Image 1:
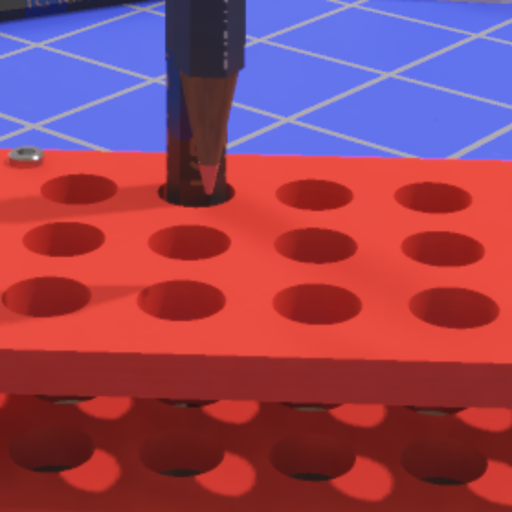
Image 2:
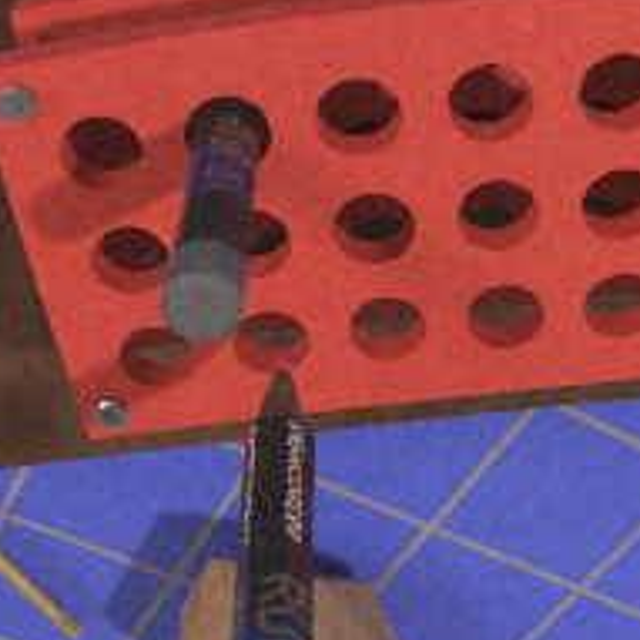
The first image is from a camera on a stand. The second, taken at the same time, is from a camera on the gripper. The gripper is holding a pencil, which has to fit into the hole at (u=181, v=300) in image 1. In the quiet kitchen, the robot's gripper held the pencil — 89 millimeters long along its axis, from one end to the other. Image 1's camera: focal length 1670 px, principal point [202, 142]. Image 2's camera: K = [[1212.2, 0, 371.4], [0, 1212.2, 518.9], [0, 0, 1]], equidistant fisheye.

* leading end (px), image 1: [208, 192]
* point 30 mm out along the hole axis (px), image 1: [181, 94]
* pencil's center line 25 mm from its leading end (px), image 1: [209, 19]
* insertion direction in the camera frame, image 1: [0.00, 0.93, 0.37]
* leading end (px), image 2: [283, 357]
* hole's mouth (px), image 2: [270, 343]
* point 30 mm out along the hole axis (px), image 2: [263, 470]
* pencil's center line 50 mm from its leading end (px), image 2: [273, 617]
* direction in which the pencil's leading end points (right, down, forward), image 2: [-0.03, -0.70, 0.71]
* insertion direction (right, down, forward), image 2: [-0.03, -0.70, 0.71]
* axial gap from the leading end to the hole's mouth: 13 mm
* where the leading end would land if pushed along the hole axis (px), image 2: [285, 306]
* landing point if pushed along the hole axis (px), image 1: [208, 279]
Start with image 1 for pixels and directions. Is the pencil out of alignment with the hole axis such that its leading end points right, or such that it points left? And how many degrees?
0°
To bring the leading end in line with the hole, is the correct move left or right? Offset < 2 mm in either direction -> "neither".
left
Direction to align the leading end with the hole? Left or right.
left
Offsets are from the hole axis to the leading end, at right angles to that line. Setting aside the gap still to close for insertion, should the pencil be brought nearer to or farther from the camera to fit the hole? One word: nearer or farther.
nearer
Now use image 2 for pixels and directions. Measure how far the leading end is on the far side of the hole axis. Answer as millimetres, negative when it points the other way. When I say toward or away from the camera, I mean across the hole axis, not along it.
-7
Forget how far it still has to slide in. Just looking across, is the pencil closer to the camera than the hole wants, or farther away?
closer
